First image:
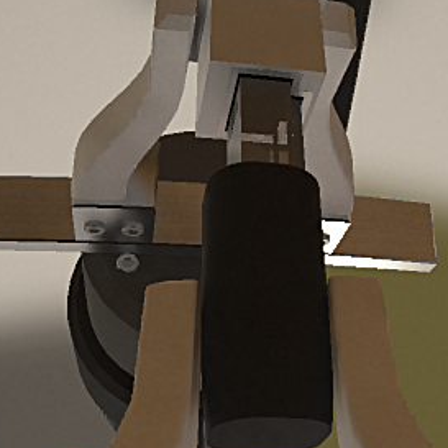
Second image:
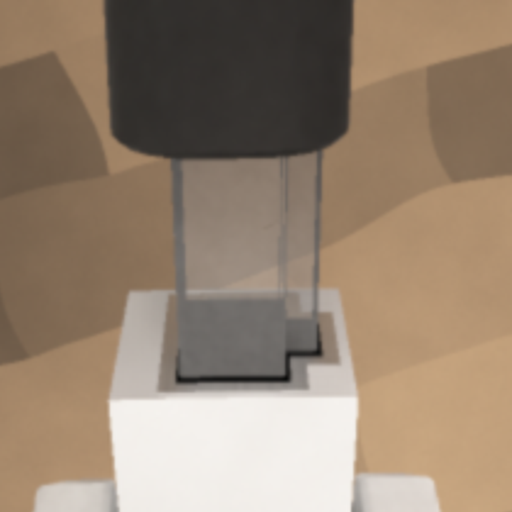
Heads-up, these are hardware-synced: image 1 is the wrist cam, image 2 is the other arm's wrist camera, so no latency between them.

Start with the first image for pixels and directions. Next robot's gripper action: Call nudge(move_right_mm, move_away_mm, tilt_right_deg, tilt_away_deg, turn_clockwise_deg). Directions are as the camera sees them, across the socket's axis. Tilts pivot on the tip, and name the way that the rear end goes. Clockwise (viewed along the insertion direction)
nudge(0.1, 0.0, 0, 0, 0)
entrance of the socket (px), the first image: (257, 105)
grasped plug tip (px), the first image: (257, 106)
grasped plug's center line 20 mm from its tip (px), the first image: (260, 227)
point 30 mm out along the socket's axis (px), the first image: (264, 297)
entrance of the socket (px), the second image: (233, 338)
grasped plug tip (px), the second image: (232, 336)
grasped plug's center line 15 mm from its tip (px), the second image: (230, 124)
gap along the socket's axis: 0.2 mm
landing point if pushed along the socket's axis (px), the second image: (232, 338)
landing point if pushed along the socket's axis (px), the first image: (257, 105)

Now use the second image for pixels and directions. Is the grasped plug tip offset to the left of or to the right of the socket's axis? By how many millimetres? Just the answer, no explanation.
left, 0.1 mm
